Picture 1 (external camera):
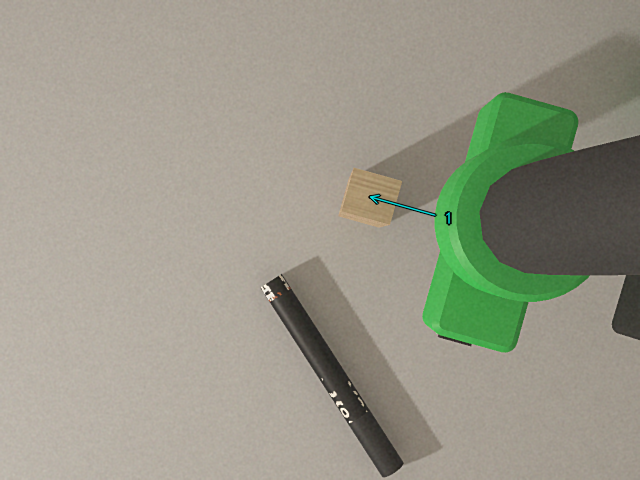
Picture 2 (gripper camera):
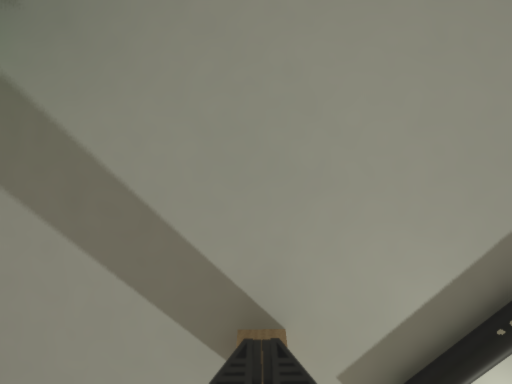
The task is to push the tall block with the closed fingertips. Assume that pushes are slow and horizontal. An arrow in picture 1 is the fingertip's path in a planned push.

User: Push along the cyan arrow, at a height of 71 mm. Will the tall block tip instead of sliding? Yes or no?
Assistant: Yes
